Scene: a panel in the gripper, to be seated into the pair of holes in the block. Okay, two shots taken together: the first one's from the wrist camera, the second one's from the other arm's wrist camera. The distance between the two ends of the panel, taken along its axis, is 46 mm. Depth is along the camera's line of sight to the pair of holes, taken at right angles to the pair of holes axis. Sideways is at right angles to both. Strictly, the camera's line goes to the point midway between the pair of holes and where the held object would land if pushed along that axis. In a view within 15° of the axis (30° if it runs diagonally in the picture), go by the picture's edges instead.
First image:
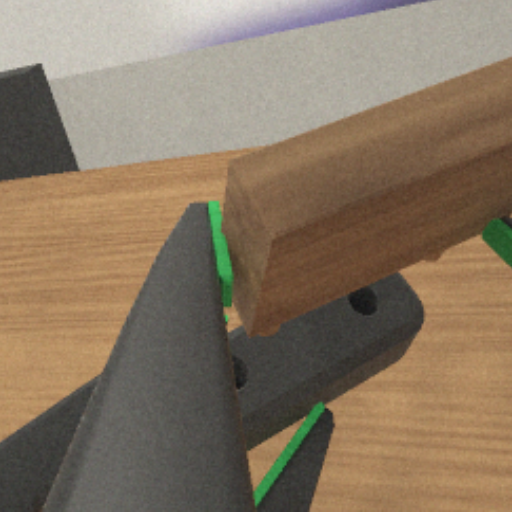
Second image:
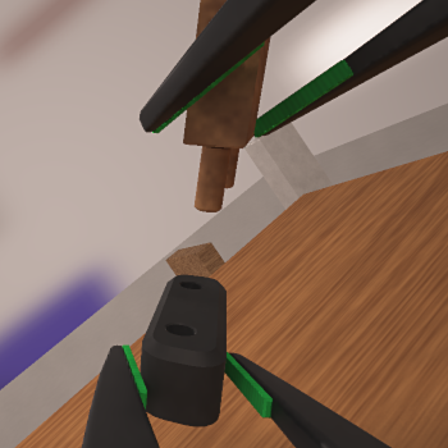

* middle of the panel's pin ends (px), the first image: (347, 282)
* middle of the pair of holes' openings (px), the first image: (301, 334)
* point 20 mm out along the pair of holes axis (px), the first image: (319, 287)
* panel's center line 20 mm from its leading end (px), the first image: (372, 228)
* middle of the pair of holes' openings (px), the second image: (186, 304)
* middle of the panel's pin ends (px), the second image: (216, 196)
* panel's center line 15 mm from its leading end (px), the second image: (225, 135)
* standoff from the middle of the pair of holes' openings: 29.0 mm
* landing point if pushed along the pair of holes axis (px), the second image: (204, 305)
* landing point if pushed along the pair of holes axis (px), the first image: (317, 353)
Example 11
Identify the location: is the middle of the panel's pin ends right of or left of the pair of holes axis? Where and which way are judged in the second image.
right
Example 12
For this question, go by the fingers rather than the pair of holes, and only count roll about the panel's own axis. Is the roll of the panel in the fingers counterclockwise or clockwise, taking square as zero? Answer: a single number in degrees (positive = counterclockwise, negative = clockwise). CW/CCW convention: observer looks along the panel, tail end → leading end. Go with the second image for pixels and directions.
24
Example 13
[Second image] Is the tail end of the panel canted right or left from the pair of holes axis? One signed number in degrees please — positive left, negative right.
-2
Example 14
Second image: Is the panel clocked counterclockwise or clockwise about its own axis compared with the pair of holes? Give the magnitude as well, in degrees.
4 degrees clockwise
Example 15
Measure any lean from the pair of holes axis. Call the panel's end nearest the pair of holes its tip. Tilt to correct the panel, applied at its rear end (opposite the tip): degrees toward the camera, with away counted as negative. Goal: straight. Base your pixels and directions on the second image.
-4°
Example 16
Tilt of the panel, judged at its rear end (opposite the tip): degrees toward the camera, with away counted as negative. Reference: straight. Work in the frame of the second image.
4°
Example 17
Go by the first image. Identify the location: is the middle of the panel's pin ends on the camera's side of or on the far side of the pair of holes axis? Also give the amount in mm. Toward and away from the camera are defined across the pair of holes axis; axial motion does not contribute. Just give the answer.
1.8 mm to the camera's side
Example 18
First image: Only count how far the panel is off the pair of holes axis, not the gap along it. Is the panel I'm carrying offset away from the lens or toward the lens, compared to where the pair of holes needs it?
It's offset toward the lens.
